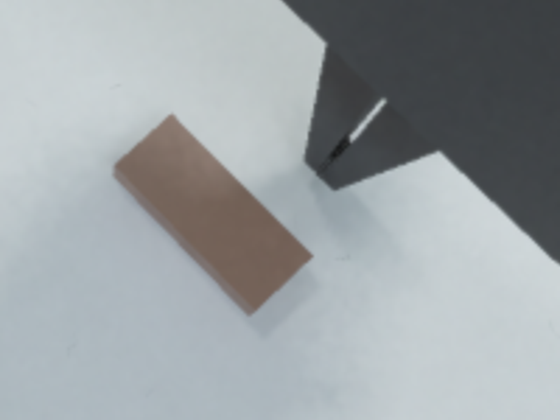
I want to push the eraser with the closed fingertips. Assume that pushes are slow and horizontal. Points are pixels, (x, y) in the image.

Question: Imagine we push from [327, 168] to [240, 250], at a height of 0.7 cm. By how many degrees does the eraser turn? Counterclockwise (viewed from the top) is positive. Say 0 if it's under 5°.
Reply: -26
